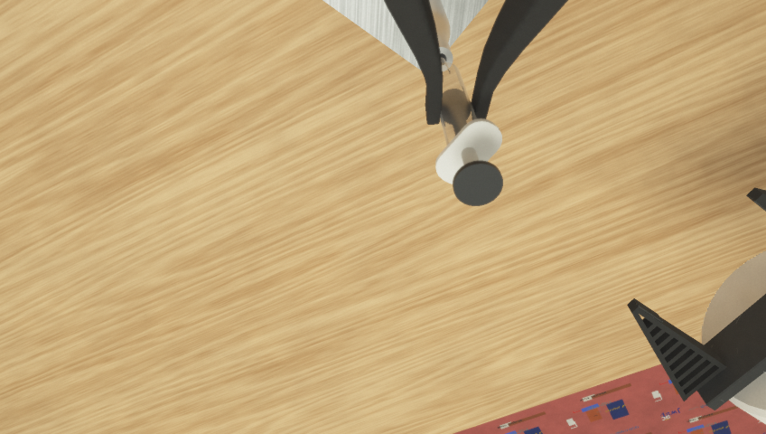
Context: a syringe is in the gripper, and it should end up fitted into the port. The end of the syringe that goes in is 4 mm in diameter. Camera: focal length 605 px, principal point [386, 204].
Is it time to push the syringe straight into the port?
Yes. It's lined up and straight, so slide it straight in.

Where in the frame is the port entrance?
[440, 59]

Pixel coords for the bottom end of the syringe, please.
[440, 61]

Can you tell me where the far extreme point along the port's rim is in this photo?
[441, 65]

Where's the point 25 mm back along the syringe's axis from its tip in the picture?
[449, 91]

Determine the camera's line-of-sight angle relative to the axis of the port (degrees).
22

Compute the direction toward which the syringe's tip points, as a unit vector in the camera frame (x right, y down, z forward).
[-0.04, -0.56, 0.83]

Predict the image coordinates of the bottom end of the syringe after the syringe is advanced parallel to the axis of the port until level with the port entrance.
[440, 59]
